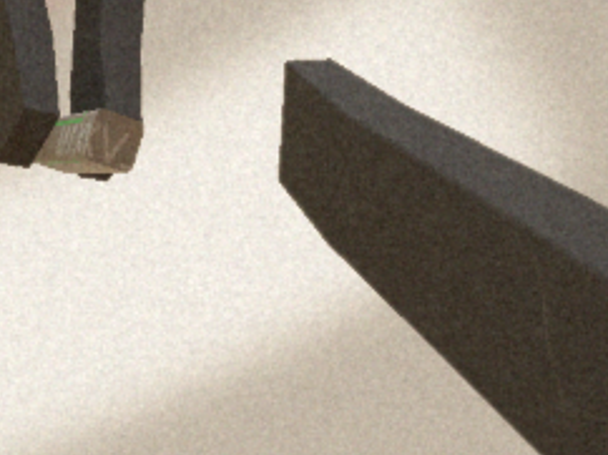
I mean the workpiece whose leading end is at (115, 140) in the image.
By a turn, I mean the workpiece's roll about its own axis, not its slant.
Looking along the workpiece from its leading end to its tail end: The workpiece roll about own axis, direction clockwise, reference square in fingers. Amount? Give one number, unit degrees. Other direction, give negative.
9
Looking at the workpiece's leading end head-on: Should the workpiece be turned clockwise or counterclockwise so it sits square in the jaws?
Counterclockwise
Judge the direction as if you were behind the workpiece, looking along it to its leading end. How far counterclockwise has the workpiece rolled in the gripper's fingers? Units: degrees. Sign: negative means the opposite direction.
9
